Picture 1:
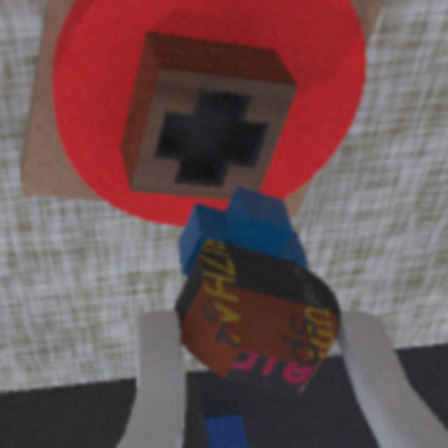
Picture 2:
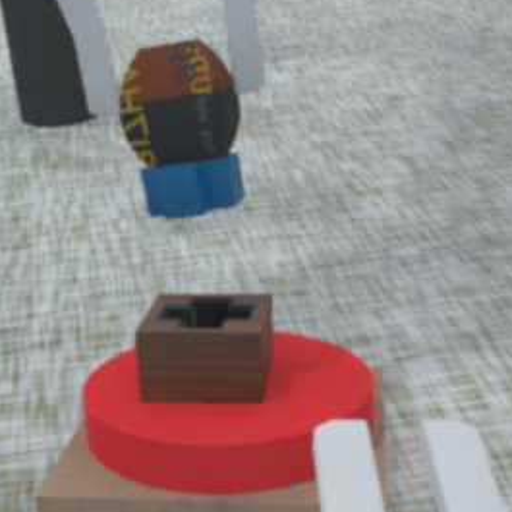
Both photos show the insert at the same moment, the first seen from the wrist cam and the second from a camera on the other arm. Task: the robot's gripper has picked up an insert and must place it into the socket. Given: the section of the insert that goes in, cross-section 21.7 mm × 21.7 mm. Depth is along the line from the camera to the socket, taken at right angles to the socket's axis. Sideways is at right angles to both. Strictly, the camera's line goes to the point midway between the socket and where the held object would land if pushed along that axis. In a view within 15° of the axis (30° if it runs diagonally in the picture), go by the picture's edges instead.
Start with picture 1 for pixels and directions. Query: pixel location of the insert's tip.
[236, 234]
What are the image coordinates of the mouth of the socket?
[211, 140]
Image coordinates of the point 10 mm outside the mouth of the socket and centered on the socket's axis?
[222, 164]
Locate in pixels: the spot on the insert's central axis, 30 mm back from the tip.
[261, 337]
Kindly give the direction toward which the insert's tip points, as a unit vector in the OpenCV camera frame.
[-0.02, -0.58, 0.81]
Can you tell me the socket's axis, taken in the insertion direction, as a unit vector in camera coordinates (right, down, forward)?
[-0.14, -0.62, 0.77]
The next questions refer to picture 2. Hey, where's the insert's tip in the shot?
[197, 208]
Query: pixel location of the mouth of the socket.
[206, 312]
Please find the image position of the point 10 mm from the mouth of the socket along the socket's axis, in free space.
[204, 274]
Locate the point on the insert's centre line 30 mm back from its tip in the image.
[175, 80]
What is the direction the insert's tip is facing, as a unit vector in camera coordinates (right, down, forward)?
[0.17, 0.94, 0.30]
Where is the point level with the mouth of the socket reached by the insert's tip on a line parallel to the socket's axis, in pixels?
[203, 318]
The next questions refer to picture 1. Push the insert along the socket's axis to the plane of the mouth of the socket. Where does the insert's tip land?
[206, 159]
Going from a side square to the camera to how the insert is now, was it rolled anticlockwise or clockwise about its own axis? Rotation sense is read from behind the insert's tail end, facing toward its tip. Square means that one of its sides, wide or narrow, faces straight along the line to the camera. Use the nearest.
Clockwise
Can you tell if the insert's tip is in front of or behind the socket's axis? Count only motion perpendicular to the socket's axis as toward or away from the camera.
Behind
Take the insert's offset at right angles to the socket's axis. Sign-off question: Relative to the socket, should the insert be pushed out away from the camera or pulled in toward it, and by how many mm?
In toward the camera, 4.0 mm
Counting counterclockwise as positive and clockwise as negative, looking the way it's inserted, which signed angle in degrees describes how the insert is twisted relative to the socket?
-8°
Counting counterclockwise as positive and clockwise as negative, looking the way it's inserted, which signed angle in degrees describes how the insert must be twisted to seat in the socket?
8°
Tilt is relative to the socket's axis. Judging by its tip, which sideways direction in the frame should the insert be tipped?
Left
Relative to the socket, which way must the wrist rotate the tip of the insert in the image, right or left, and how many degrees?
Left, 5 degrees
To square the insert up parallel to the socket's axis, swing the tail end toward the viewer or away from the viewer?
Away
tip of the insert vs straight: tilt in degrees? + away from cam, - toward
+6°
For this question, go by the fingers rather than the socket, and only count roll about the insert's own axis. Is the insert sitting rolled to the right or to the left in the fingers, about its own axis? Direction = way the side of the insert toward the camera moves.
Right
